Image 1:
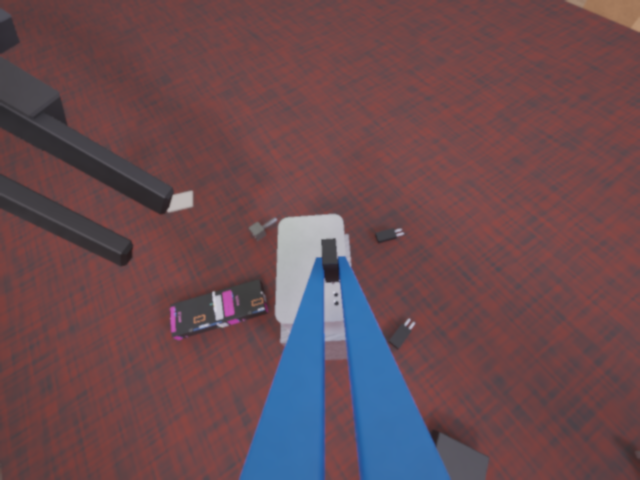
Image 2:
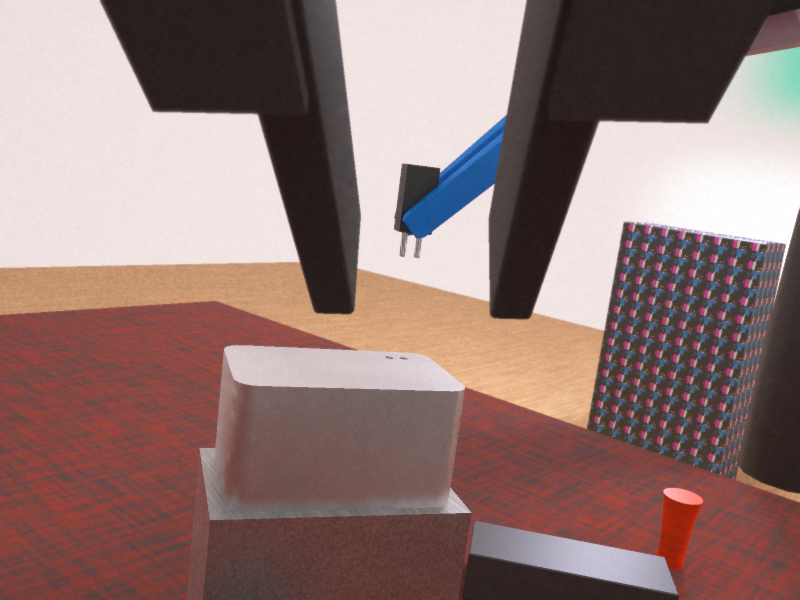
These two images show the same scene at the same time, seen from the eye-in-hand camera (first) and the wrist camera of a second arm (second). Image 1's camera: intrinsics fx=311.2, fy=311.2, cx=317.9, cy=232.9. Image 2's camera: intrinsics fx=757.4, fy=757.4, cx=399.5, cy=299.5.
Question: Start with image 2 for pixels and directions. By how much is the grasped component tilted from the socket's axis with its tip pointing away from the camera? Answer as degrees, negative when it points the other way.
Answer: 0.0
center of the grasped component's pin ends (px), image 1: (332, 277)
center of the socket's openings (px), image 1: (336, 298)
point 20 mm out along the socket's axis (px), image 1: (334, 287)
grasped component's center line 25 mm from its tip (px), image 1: (329, 255)
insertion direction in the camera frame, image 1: [0.09, 0.47, 0.88]
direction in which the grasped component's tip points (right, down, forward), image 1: [0.09, 0.48, 0.88]
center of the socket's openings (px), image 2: (396, 357)
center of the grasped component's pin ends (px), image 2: (409, 257)
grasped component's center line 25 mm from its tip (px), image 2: (419, 180)
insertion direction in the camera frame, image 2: [-0.13, 0.98, 0.17]
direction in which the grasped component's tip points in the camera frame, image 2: [-0.12, 0.98, 0.17]
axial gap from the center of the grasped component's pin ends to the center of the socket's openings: 34 mm
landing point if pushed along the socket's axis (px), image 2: (396, 358)
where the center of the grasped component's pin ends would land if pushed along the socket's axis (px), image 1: (335, 298)
